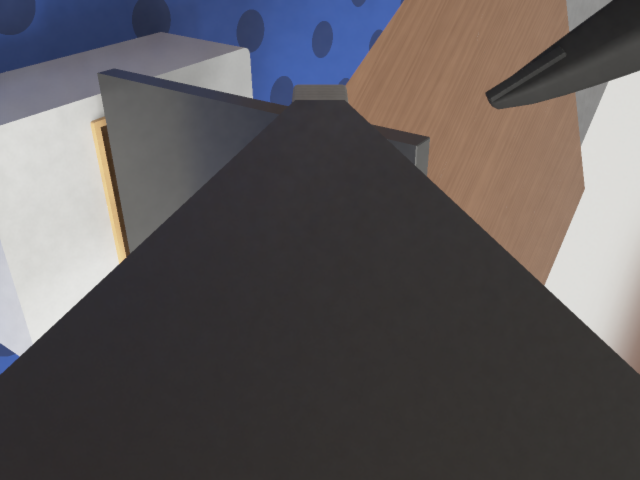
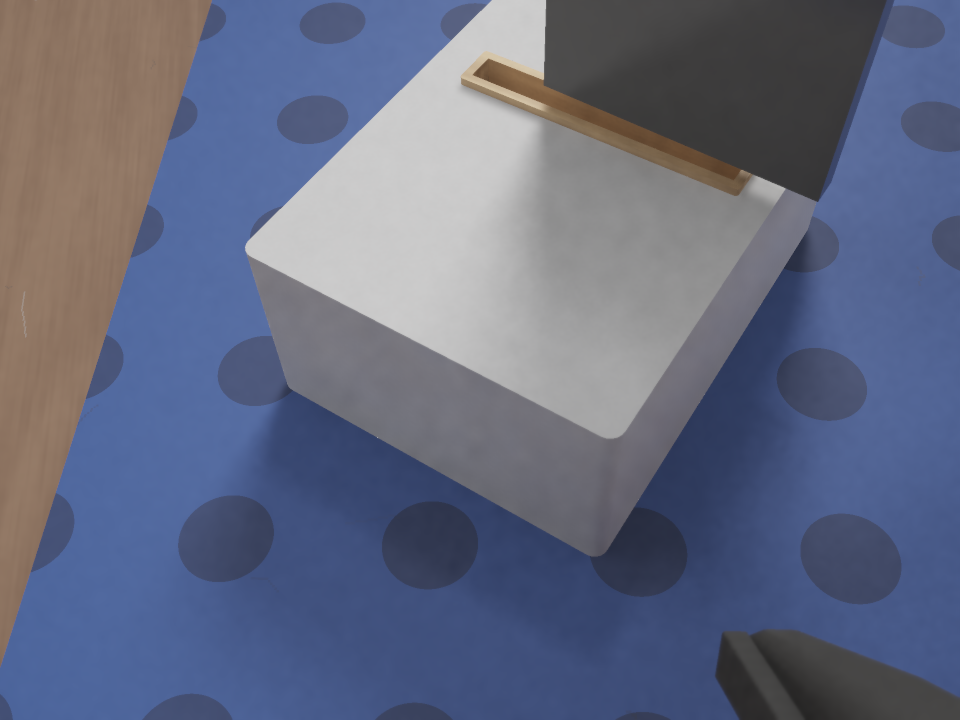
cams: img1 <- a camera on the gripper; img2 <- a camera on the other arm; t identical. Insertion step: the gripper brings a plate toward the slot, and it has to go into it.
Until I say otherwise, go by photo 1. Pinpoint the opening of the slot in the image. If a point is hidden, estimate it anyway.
(126, 212)

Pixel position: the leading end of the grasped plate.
(122, 167)

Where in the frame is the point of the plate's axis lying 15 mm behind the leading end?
(159, 180)

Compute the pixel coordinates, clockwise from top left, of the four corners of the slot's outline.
(100, 127), (117, 120), (147, 284), (133, 292)

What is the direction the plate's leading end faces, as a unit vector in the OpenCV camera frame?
[-0.82, -0.28, 0.51]

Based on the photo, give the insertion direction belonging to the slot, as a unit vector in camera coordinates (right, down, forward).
[-0.81, -0.29, 0.51]

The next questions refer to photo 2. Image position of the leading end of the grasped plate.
(681, 132)

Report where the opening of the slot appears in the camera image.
(604, 116)

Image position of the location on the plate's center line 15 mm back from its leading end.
(693, 65)

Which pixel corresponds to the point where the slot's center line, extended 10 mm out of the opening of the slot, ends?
(608, 72)

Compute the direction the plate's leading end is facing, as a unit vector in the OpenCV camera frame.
[0.03, 0.57, 0.82]

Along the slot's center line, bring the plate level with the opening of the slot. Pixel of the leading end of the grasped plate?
(679, 144)

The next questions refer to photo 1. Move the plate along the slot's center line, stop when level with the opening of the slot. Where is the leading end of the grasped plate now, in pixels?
(116, 165)

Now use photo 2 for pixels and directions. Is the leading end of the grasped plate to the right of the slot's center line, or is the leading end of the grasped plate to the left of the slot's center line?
Right

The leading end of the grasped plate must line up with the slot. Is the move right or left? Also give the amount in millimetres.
14 mm left

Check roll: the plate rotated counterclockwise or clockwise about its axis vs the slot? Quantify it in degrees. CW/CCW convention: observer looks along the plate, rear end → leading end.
1° clockwise

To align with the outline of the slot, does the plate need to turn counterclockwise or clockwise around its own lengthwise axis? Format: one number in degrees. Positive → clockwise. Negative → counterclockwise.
-1

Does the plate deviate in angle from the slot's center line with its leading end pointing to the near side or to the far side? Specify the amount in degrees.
1° to the far side

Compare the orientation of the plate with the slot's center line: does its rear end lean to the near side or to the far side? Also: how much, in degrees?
1° to the near side

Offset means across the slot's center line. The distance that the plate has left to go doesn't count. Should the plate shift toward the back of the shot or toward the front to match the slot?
Toward the back

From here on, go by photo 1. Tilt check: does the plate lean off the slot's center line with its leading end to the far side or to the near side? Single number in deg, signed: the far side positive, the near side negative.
0
